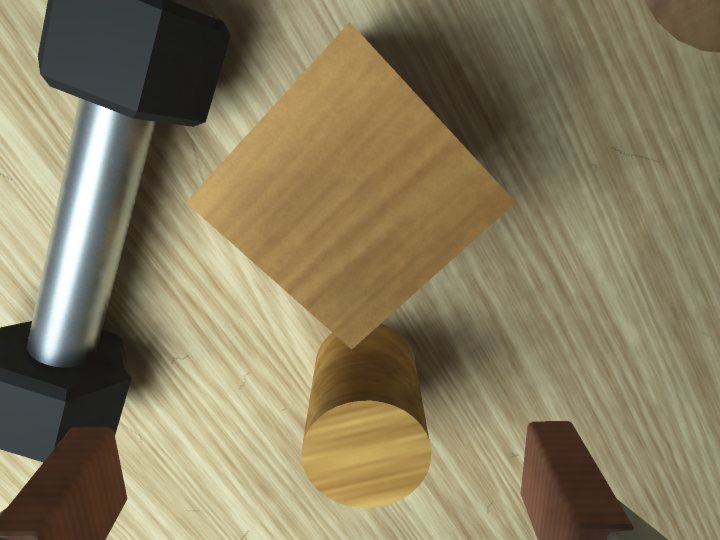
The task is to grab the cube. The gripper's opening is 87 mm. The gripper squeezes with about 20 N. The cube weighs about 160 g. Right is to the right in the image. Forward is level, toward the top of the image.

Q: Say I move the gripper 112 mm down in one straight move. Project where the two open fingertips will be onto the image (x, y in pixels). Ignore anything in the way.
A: (233, 279) and (447, 276)

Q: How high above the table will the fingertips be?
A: 6 mm

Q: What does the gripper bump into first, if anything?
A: Nothing
